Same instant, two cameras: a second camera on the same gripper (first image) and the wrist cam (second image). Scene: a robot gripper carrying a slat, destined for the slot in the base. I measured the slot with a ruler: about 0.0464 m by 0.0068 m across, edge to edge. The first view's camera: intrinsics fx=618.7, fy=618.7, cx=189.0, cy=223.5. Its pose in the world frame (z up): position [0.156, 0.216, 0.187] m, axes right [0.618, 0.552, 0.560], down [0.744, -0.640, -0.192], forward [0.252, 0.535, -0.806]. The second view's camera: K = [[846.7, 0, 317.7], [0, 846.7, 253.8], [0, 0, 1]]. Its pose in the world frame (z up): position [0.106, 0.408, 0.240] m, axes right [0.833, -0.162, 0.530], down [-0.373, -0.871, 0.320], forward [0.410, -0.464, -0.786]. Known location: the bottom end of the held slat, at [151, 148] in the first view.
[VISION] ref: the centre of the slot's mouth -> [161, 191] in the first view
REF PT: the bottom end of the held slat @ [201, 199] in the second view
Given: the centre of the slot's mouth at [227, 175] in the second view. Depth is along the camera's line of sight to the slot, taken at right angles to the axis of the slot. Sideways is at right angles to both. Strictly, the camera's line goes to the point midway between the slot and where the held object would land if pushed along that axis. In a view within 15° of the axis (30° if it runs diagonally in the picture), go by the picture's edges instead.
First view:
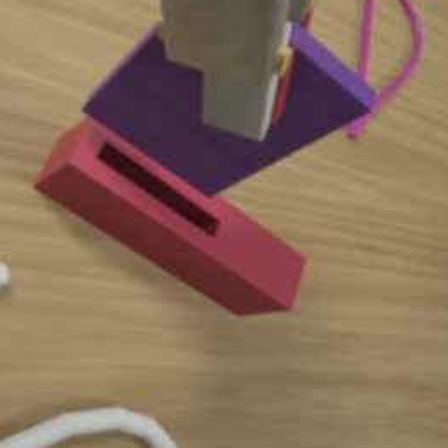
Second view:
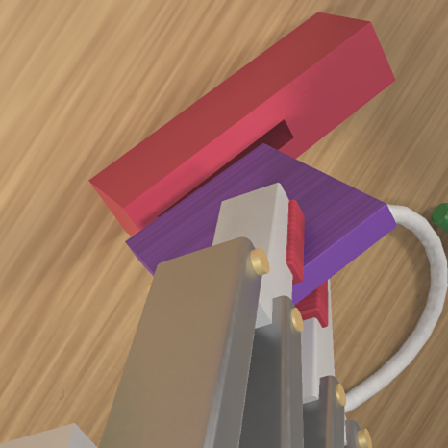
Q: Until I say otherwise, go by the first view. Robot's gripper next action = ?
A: Swing the slat's tail end 4° down in the image, pivoting on its leading end. Move the slat 12.7 mm down in the image and 3.2 mm farther from the camera. Then guide it straight in.

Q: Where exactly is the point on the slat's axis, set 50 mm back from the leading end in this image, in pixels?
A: [258, 68]

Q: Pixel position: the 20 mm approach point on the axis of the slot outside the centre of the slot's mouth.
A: [198, 174]

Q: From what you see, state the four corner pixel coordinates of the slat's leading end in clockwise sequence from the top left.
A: [89, 95], [214, 182], [208, 198], [80, 111]

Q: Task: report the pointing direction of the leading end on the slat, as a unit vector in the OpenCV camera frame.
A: [-0.54, 0.27, 0.80]

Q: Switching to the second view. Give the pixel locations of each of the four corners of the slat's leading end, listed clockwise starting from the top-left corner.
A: [124, 241], [262, 142], [273, 160], [137, 258]

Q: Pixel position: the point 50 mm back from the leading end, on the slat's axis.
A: [280, 258]

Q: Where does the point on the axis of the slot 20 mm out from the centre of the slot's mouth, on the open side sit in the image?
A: [261, 194]

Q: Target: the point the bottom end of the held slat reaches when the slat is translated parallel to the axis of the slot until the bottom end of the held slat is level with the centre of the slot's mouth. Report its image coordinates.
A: [186, 190]

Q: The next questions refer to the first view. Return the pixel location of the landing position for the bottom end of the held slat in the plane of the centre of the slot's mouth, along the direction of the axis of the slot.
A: [134, 158]
